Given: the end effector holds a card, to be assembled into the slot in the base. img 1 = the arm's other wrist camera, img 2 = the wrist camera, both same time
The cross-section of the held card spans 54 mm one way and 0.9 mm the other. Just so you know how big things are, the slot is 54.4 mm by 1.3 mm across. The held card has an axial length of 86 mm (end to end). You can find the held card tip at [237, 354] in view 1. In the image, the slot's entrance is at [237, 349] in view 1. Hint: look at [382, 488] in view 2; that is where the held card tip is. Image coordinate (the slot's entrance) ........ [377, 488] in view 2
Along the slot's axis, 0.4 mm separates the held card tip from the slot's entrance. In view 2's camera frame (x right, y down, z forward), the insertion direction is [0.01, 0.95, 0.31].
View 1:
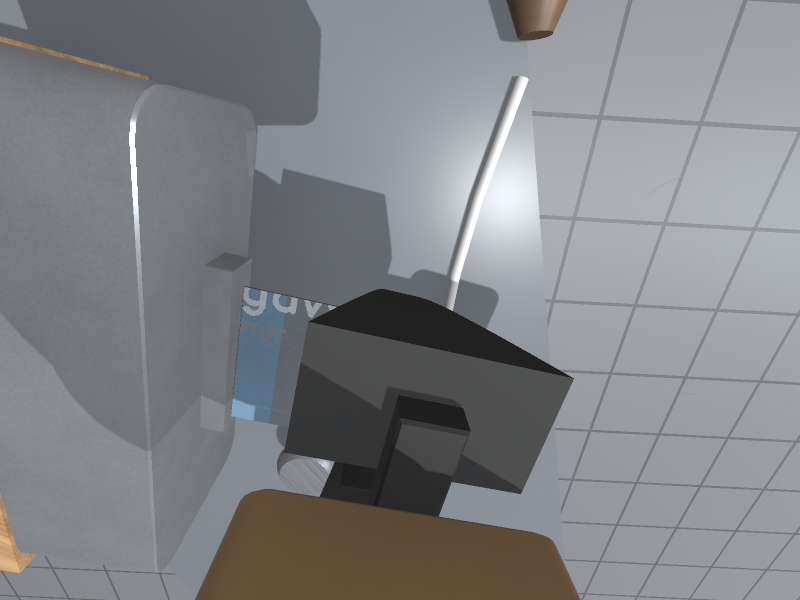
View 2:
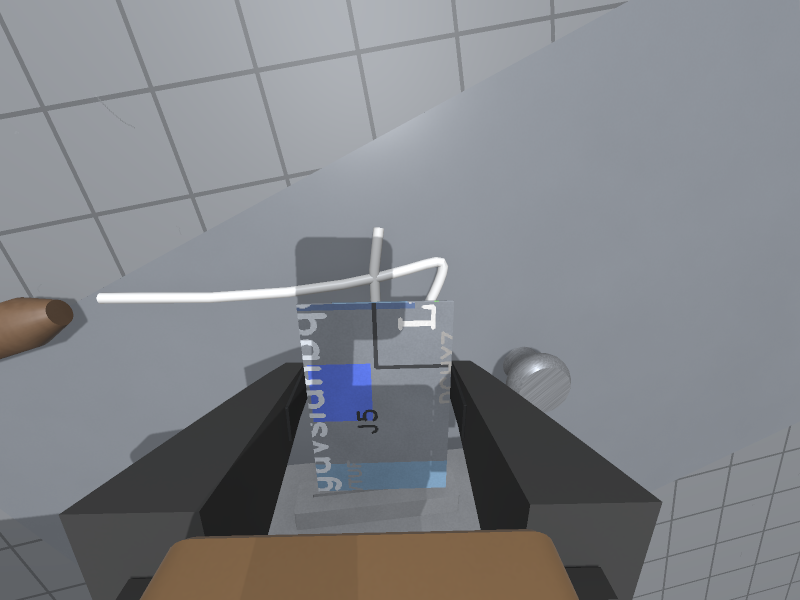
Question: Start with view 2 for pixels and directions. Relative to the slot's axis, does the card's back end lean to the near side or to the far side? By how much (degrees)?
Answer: Near side, 1°
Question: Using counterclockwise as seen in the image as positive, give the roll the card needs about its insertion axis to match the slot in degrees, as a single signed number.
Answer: 5
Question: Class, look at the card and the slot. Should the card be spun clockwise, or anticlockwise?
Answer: anticlockwise
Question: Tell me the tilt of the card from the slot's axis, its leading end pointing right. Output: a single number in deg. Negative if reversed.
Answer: 1
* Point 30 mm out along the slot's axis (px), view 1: [318, 366]
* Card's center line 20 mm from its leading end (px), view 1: [291, 365]
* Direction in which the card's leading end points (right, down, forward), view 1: [-0.97, -0.22, -0.06]
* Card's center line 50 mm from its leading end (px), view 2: [378, 390]
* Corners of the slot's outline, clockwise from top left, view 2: [315, 494], [437, 481], [438, 483], [315, 497]
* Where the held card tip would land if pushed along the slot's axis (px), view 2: [382, 489]
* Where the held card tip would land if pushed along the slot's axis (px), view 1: [236, 354]
